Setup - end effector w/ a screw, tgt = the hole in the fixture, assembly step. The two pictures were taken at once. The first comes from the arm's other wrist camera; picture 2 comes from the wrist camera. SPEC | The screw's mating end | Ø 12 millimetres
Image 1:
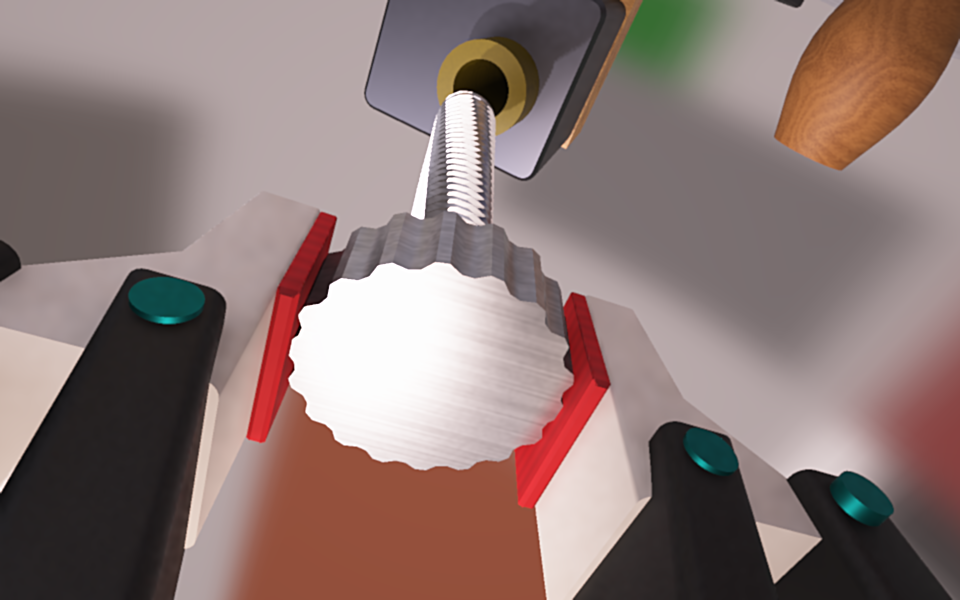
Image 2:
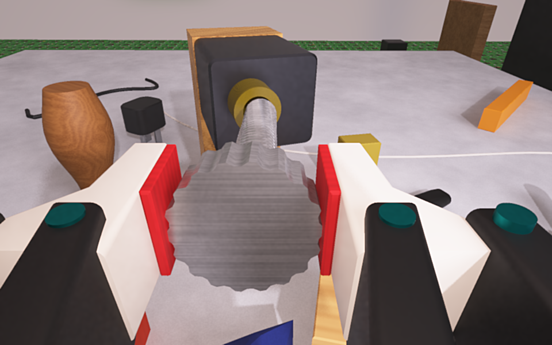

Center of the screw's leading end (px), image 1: [466, 120]
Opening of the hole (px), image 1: [480, 90]
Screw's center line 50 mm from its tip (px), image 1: [447, 253]
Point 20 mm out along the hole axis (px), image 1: [448, 103]
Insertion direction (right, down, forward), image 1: [0.30, -0.43, 0.85]
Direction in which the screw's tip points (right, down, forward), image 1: [0.03, -0.60, 0.80]
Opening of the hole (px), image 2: [258, 111]
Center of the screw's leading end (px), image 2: [260, 113]
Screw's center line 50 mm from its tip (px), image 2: [252, 173]
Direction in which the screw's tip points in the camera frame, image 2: [0.00, -0.45, 0.89]
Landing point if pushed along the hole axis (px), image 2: [252, 103]
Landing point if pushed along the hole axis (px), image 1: [483, 111]
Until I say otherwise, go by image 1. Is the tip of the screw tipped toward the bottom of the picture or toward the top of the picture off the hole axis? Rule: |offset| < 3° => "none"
Up
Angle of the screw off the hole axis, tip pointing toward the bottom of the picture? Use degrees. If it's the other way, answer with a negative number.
-16
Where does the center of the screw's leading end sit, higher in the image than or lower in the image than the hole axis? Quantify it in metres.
Lower, 0.0042 m
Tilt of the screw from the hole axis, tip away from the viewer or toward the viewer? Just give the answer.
Away
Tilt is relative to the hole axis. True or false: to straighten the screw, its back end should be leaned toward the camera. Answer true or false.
false
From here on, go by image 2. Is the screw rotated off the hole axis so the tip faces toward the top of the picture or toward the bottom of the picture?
Down
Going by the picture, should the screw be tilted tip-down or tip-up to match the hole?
tip-up
